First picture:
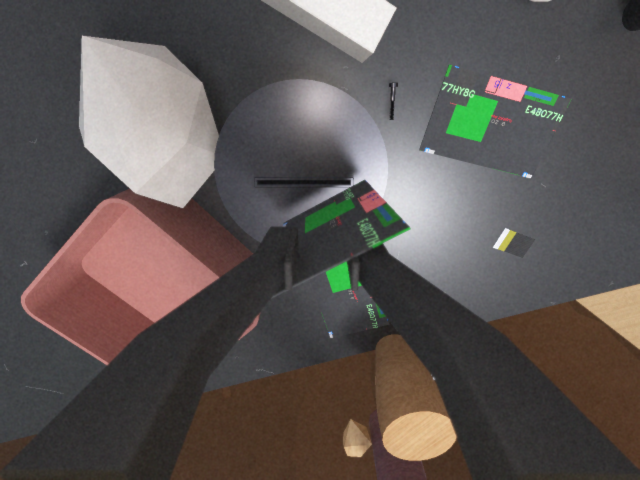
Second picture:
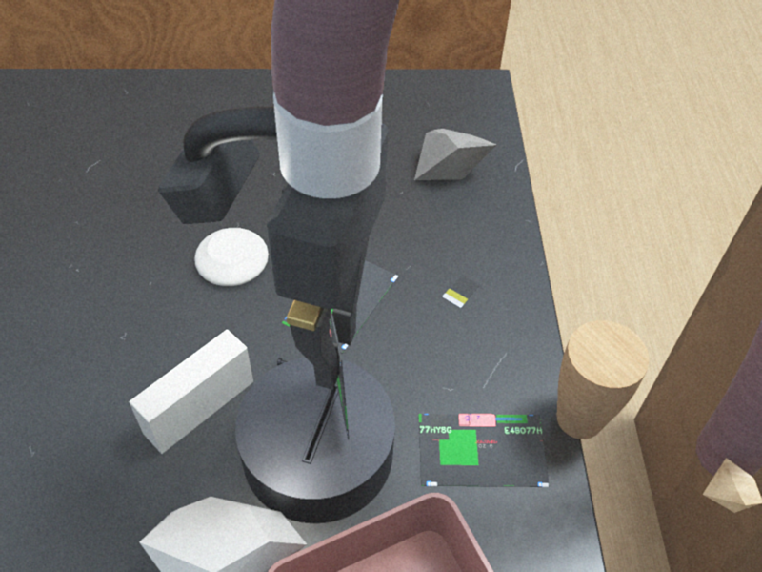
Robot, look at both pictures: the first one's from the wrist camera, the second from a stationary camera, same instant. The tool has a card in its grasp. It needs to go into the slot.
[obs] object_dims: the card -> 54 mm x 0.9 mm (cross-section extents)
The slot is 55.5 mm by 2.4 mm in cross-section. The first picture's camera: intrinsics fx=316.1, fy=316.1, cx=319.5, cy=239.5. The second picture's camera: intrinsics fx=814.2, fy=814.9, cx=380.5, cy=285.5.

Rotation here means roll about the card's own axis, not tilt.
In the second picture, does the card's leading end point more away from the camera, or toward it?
Away
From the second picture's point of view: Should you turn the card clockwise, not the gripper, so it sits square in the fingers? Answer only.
Yes
